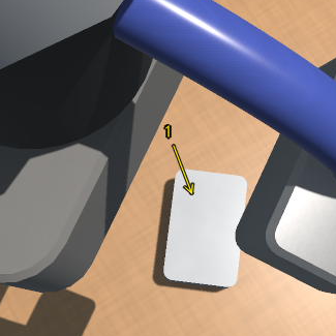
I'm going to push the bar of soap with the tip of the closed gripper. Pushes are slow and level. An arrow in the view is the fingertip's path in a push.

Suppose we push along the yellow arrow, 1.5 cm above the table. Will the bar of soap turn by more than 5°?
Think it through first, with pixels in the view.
The push goes from (173, 145) to (191, 193).
In the view, it goes mostly down.
The center of mass is at (204, 229).
The push's line passes through the center of mass.
Pushing down, through the center of mass, slides it with almost no turn.
Answer: No.
